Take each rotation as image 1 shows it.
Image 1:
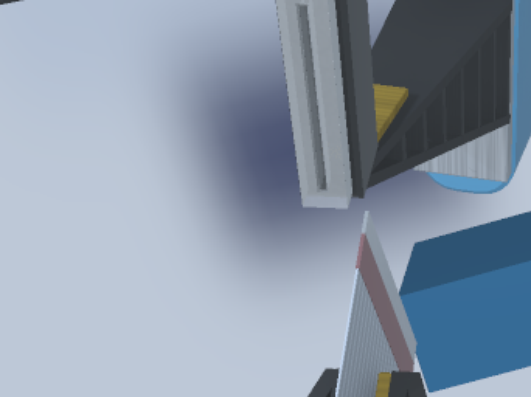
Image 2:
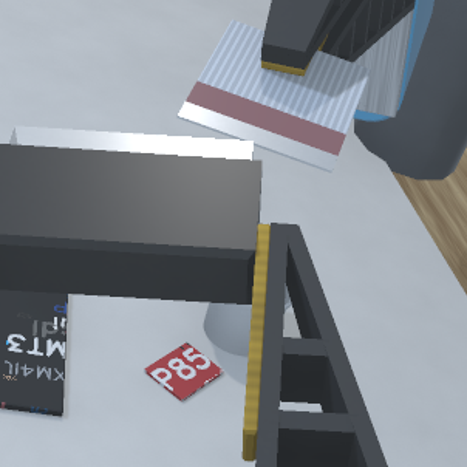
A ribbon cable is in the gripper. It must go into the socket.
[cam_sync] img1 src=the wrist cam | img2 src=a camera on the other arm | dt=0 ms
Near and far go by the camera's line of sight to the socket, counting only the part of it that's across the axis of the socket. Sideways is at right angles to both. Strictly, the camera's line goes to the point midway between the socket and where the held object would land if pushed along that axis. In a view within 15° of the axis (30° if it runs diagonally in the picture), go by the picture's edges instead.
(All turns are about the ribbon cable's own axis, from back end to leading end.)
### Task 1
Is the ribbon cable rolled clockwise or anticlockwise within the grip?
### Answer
Anticlockwise
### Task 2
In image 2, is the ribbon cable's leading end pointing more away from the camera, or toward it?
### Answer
Toward
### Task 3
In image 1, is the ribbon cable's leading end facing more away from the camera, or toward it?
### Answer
Away
